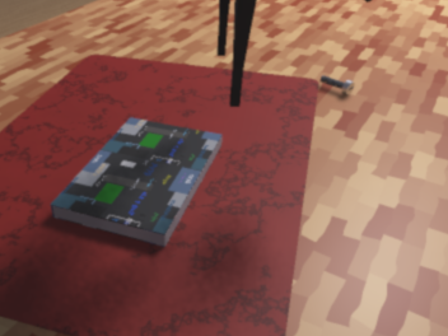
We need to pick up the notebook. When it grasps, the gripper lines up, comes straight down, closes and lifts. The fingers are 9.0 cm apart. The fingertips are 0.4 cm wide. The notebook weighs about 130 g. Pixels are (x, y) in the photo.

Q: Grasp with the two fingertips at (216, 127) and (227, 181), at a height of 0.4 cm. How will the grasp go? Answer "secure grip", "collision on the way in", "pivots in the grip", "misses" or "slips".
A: slips
